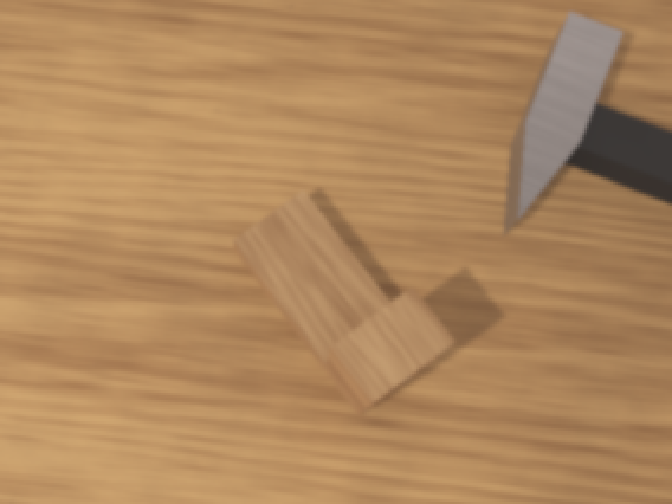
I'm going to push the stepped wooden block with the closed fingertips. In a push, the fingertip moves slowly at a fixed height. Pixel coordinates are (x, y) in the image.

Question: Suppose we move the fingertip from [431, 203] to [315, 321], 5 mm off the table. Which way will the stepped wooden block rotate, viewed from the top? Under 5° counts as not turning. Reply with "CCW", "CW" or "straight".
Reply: CCW
